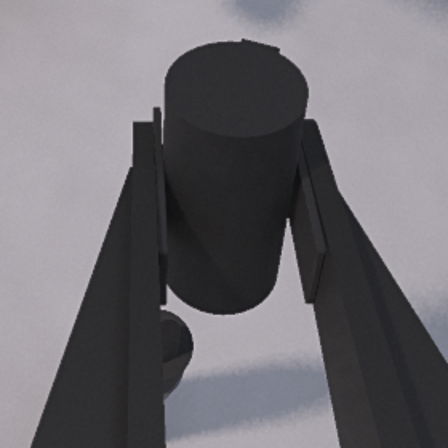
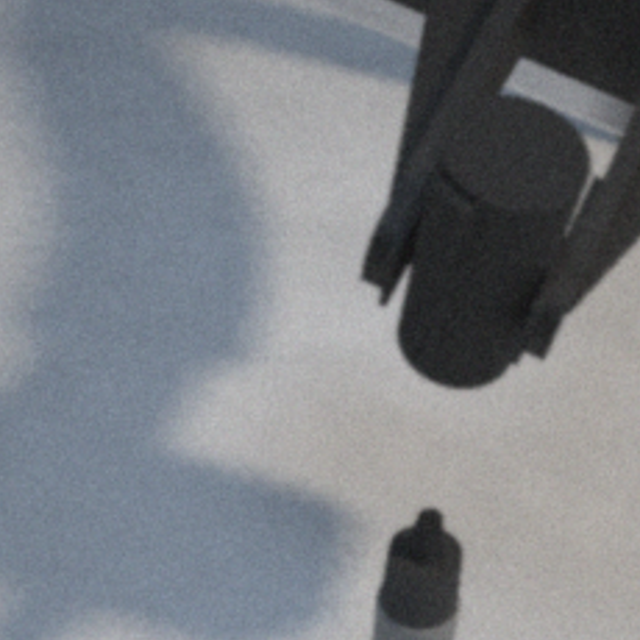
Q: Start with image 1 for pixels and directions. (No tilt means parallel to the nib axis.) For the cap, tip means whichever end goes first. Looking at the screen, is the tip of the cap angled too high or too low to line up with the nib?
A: Too low
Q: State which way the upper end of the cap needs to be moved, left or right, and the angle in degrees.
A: Right, 9.9 degrees
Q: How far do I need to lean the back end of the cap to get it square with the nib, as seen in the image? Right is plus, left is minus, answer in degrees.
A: 9.9°
